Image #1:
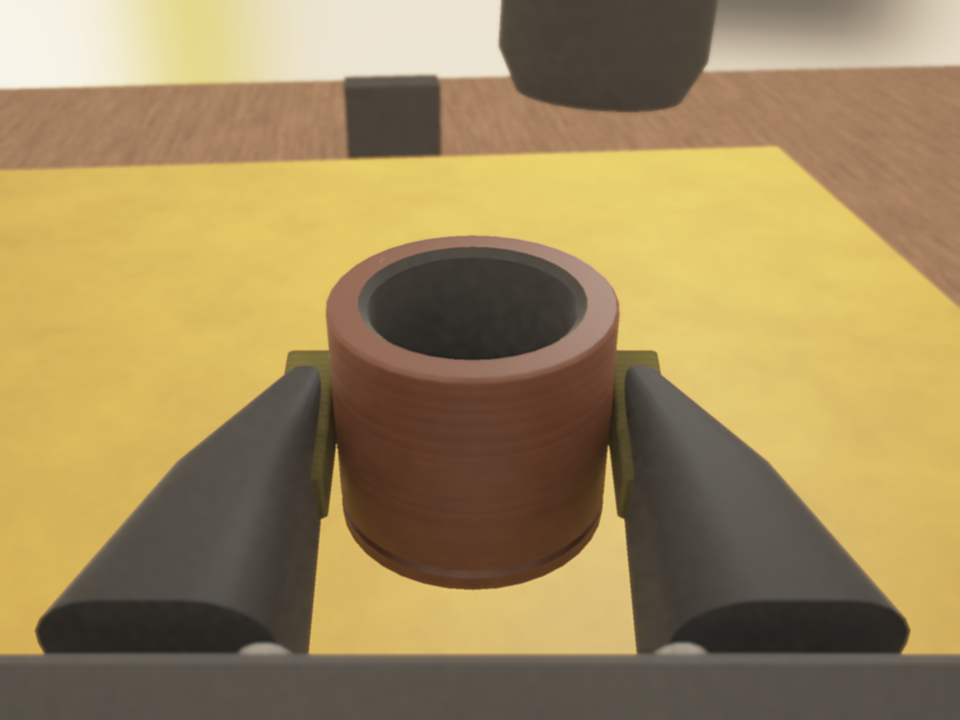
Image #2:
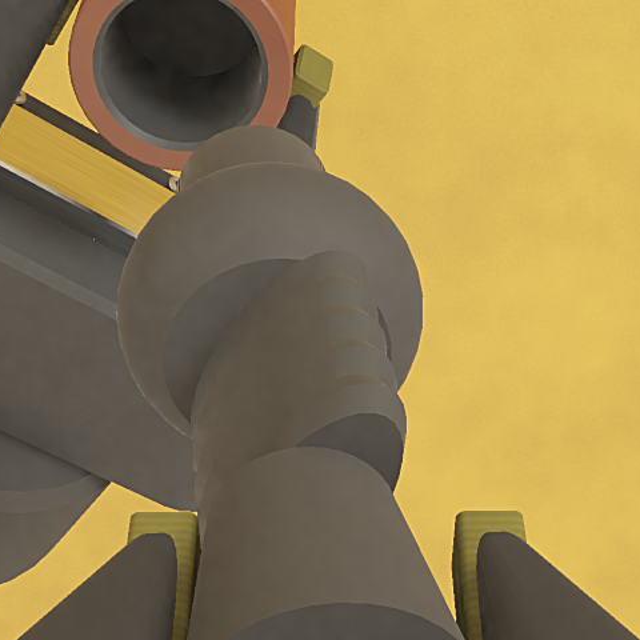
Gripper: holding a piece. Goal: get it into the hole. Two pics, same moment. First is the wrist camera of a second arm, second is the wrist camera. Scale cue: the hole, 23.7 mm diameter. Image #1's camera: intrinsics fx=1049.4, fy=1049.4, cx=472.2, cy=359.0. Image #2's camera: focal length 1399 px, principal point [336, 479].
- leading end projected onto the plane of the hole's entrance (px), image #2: [258, 110]
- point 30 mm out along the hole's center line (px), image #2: [162, 168]
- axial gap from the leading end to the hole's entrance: 23.3 mm
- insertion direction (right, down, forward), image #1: [0.00, 0.84, 0.54]
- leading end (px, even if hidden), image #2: [252, 186]

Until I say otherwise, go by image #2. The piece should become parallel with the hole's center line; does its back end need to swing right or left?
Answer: left

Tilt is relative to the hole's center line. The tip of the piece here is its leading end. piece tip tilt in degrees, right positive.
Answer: -5
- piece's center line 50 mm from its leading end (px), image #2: [281, 382]
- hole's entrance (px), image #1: [472, 298]
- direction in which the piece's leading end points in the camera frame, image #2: [-0.11, -0.59, 0.80]

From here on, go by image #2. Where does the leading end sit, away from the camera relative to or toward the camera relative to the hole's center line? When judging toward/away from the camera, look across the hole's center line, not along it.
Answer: away

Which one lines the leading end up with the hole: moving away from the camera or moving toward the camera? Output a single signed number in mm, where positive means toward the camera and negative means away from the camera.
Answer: 4.2
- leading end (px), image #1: [598, 92]
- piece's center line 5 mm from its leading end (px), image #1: [603, 41]
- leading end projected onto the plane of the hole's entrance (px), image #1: [584, 294]
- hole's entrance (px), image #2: [180, 71]

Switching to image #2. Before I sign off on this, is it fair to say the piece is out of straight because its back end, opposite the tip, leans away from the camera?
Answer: No
